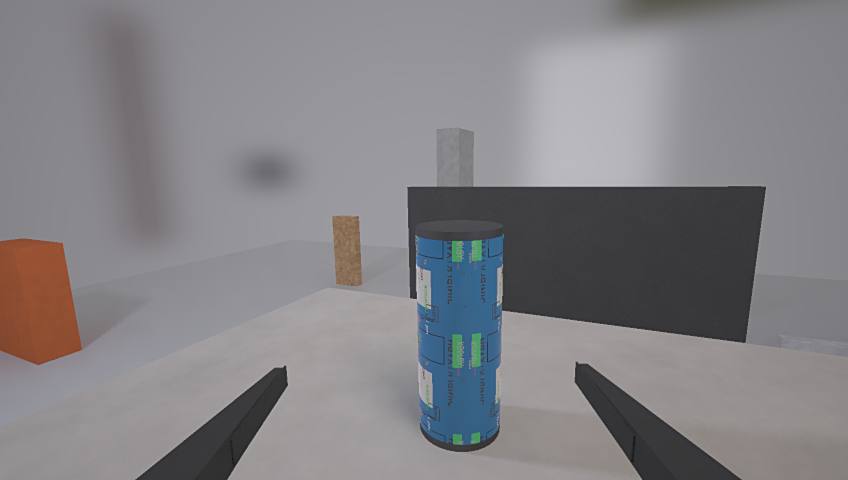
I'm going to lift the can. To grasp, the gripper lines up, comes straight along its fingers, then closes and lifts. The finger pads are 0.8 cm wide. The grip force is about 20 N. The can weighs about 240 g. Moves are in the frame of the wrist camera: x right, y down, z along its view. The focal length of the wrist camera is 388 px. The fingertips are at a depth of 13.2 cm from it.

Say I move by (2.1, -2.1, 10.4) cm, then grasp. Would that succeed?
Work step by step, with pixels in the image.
Open fingertips: (382, 280) and (543, 278)
Their height above the table: 10.2 cm
Way in: clear.
The fingers overlap it by 2.1 cm from their tips.
Width at the pads: 5.0 cm
Once gripped, the pads press on it about 15° from head-on.
Weight: about 240 g
Center of mass: (459, 329)
The pads can hold that.
Answer: Yes

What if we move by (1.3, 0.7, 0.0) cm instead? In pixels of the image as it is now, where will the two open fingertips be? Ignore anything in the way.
(325, 396) and (613, 392)

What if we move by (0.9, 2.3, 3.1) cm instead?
(333, 402) and (566, 400)
